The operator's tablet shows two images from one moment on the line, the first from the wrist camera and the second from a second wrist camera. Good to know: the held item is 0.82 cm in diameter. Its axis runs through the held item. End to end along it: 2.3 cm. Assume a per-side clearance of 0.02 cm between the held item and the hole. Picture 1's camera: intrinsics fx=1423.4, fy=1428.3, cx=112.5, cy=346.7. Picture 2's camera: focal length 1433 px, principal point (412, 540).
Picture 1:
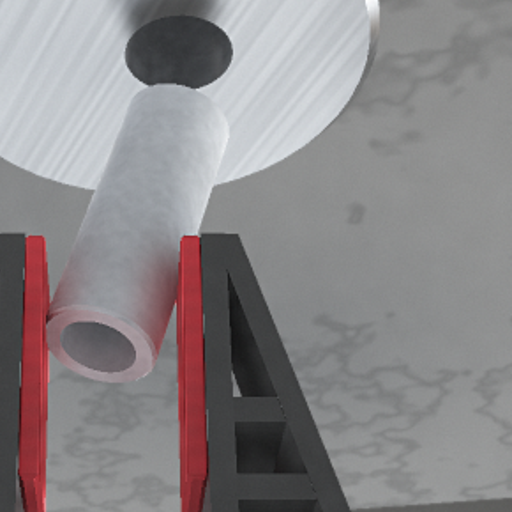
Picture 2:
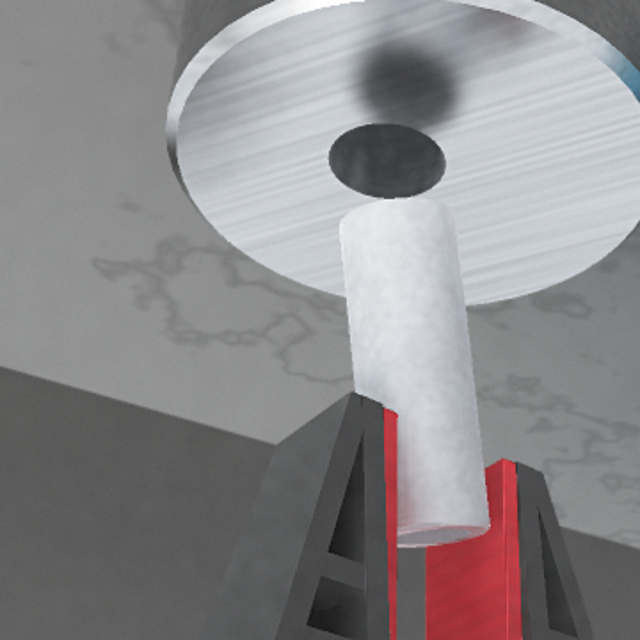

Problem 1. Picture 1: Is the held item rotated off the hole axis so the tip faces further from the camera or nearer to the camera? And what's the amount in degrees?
7 deg further
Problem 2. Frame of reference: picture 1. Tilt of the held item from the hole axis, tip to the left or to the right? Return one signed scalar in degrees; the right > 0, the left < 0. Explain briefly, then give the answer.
Tip at (177, 124)
20 mm back along its center line: (108, 319)
If it were straight, that would be at (184, 343)
The difference has a component of 74.7 px to the left
At about 14.31 px/mm, that's 74.7 / 14.31 = 5.2 mm
Its rear end leans asin(5.2 / 20) = 15° that way, so its tip points to the right
=> 15
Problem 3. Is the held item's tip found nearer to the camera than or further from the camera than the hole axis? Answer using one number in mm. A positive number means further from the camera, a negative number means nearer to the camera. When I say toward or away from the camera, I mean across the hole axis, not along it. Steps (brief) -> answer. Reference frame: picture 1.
Picture 1: tip at (177, 124), hole at (178, 54)
Picture 2: tip at (397, 221), hole at (387, 162)
Let g be the gap along the axis, d the offset away from picture 1's camera, and s the offset to the right in picture 1
s ≈ -0.3 mm
In picture 1 it looks 5.3 mm out along the axis: 0.73 g + 0.69 d = 5.3
In picture 2 it looks 4.0 mm out along the axis: 0.79 g - 0.53 d - 0.32 s = 4.0
Solving: g = 5.9 mm, d = 1.4 mm
=> 1.4
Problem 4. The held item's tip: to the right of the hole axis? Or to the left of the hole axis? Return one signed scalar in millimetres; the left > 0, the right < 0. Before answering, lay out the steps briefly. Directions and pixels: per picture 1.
Tip at (177, 124), hole at (178, 54)
Gap along the axis ≈ 5.9 mm
Pushed straight in, it lands at (175, 67)
Its miss has a component of 3.6 px to the left
Scale that way ≈ 12.6 px/mm
Offset = 3.6 / 12.6 = 0.3 mm
=> 0.3
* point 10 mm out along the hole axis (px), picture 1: (181, 153)
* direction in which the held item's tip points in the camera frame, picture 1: [0.27, -0.76, 0.59]
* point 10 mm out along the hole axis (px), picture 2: (378, 278)
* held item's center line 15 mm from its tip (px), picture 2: (419, 428)
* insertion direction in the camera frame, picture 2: [0.05, -0.92, 0.40]
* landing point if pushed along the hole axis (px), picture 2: (402, 153)
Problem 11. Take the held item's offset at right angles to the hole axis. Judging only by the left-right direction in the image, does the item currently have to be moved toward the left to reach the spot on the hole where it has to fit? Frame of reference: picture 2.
Yes
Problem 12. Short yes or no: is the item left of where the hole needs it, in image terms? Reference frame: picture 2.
No
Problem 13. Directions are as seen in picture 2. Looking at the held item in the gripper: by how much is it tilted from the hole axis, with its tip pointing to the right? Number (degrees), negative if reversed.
-9
